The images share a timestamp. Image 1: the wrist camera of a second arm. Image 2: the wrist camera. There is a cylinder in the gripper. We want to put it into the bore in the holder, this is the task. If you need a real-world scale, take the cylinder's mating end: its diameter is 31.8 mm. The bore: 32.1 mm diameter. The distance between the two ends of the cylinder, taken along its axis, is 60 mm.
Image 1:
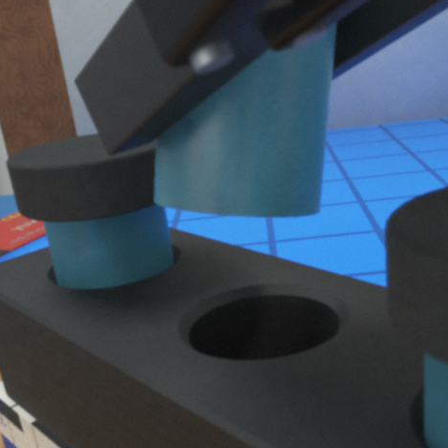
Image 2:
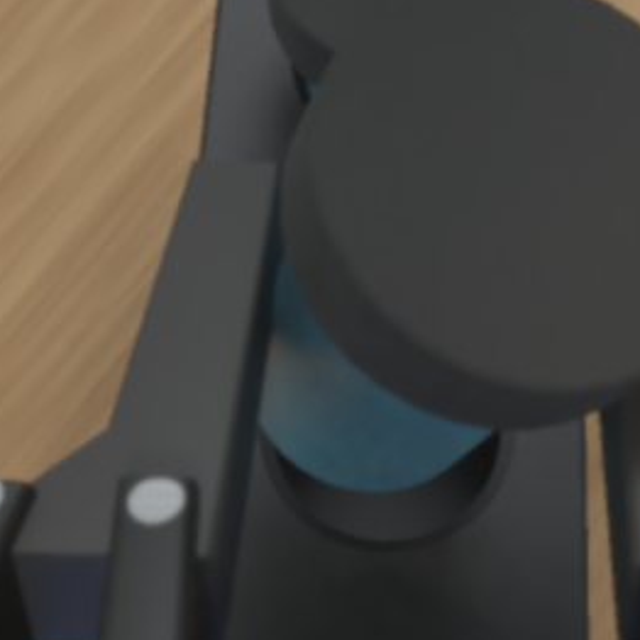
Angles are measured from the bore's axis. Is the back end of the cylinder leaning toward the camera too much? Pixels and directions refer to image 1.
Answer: No
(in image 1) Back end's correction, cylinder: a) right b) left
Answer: b
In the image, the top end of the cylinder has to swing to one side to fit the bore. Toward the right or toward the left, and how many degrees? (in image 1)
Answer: Toward the left, 10°
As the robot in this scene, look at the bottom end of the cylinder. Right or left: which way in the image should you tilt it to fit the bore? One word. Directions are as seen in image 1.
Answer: right
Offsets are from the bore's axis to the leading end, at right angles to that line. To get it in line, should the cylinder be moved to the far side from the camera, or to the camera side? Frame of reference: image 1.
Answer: To the far side from the camera, 2.1 mm.
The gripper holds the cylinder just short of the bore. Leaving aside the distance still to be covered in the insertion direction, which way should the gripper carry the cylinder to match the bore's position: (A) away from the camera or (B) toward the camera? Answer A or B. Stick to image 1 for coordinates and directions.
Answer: A
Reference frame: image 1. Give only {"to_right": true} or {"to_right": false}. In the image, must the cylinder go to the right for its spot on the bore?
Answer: {"to_right": true}
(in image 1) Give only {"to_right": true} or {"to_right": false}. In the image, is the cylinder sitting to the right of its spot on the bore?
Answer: {"to_right": false}
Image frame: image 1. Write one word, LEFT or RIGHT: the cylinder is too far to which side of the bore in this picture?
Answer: LEFT
